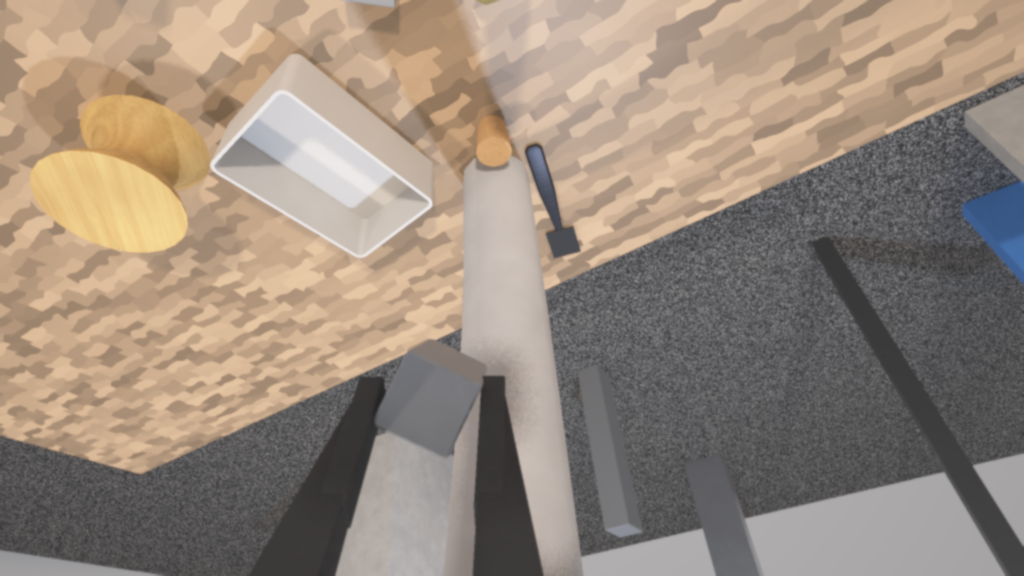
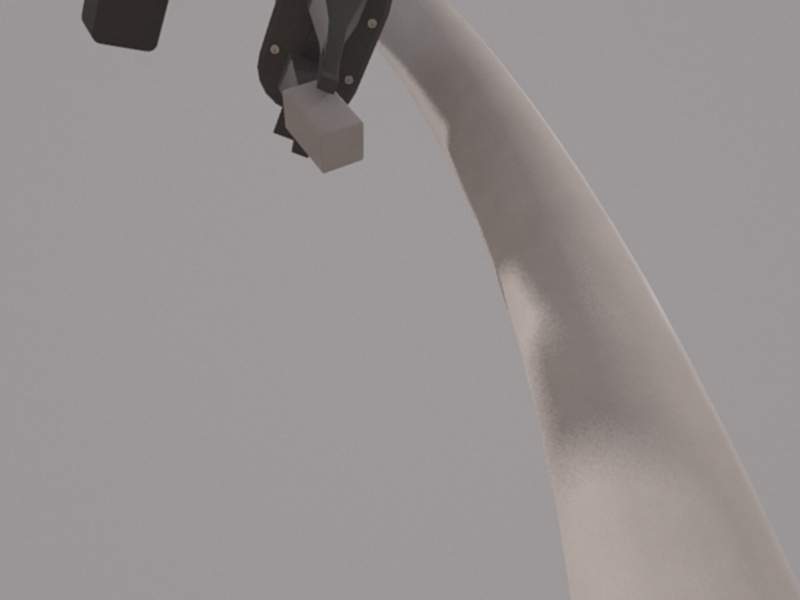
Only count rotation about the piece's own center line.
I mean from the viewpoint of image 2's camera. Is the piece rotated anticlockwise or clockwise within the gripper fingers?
Anticlockwise
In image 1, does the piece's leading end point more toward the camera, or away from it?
Away
